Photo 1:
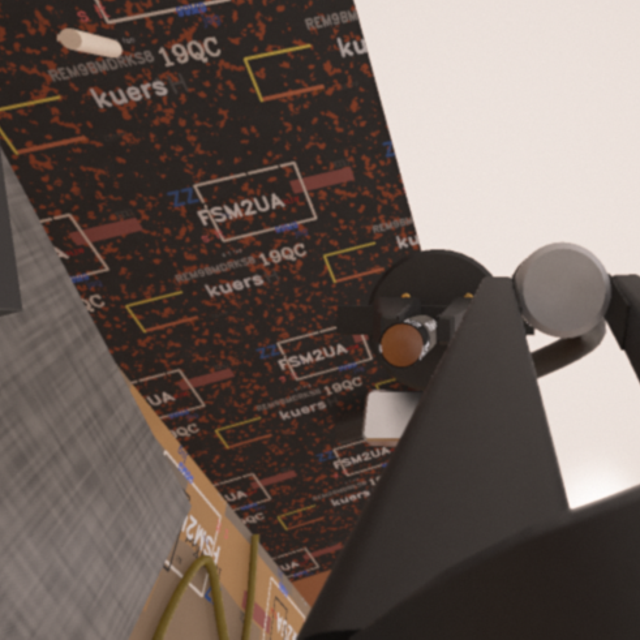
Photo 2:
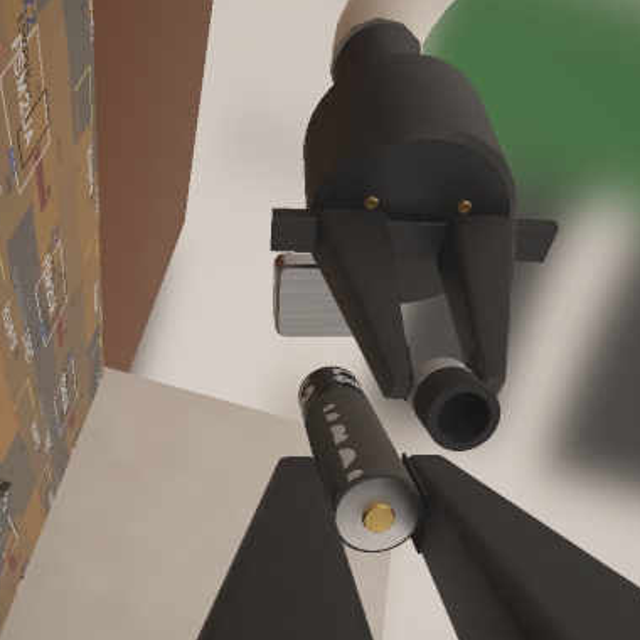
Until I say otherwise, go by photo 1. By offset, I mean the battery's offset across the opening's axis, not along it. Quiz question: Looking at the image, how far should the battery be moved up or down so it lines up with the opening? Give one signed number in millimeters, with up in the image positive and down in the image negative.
+17 mm
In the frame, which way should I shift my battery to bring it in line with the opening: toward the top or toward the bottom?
top
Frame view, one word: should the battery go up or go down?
up
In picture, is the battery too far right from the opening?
No
